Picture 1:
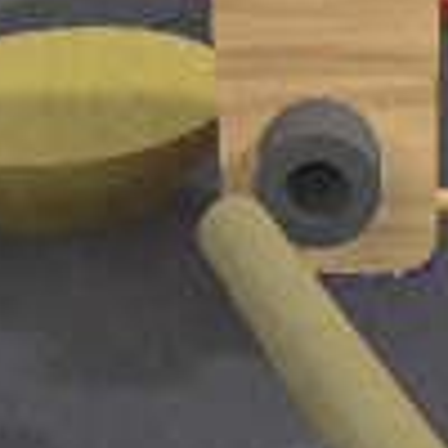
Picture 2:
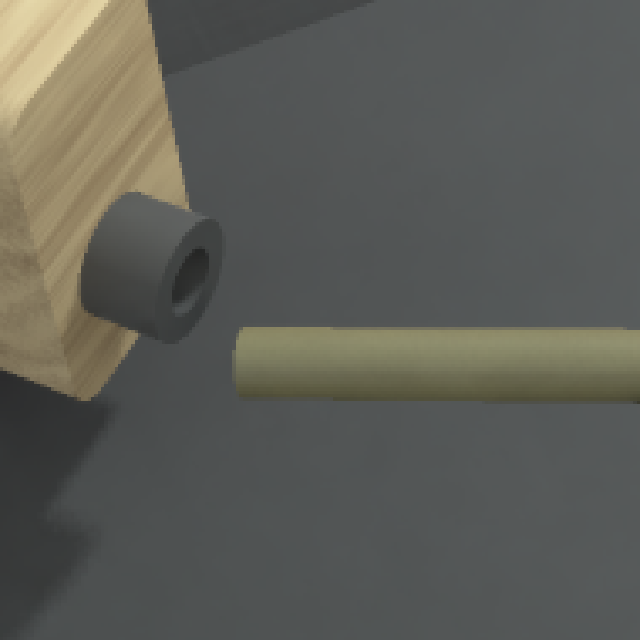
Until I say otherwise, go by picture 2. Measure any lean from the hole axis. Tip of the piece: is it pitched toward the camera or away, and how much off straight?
Toward, 6°
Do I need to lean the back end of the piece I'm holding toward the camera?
Yes.
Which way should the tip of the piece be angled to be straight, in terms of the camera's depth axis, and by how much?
Away from the camera, 6°
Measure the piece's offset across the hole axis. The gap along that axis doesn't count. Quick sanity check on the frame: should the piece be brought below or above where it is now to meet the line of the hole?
Above
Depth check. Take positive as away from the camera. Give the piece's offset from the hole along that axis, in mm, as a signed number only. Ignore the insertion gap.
-7
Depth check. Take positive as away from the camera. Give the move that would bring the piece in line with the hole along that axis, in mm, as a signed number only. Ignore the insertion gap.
+7
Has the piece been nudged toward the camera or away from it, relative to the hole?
Toward it
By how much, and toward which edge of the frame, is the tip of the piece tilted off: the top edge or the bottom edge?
19° toward the bottom edge
